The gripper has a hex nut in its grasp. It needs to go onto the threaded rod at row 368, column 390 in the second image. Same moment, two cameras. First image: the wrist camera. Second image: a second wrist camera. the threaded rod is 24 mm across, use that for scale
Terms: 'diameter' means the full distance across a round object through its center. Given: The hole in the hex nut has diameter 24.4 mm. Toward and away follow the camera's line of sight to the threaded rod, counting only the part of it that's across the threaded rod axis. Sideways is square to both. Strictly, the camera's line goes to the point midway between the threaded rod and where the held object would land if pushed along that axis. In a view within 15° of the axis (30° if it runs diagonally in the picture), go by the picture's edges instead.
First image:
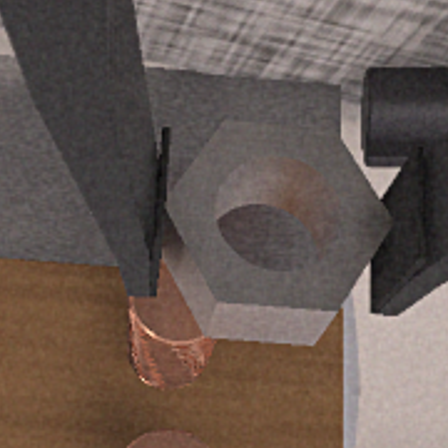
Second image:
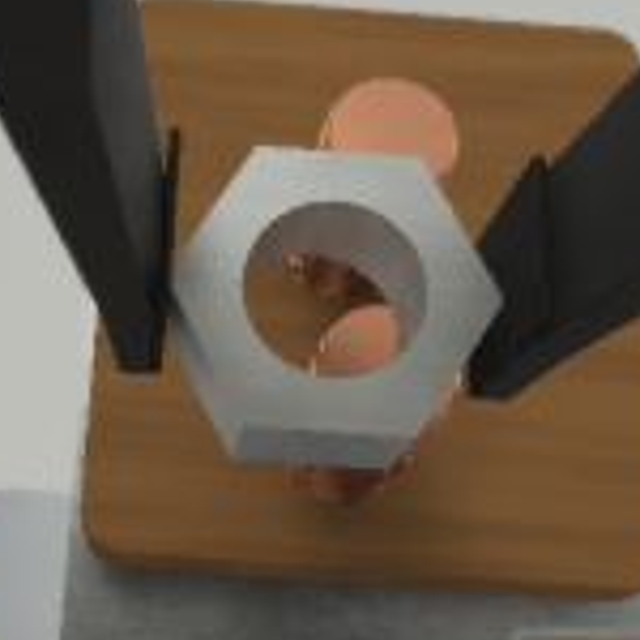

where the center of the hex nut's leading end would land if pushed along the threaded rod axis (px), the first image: (247, 288)

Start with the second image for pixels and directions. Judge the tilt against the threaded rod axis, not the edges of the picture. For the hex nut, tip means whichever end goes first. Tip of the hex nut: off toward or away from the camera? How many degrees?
Away, 3°

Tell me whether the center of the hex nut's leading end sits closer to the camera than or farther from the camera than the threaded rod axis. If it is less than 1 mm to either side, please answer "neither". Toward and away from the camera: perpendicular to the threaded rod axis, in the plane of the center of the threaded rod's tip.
closer

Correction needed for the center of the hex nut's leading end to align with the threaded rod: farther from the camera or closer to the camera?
farther
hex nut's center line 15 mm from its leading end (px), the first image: (273, 224)
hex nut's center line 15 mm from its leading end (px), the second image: (328, 301)
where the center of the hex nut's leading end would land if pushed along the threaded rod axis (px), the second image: (293, 380)
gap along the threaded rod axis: 21.4 mm
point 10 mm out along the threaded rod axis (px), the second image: (404, 348)
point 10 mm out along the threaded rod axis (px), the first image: (182, 281)
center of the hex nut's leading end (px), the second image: (313, 334)
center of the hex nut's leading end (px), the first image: (261, 255)
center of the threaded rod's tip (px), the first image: (179, 296)

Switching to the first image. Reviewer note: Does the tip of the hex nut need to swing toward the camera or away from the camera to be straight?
The tip needs to swing 3° away from the camera.

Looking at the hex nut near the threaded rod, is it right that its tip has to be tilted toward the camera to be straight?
No
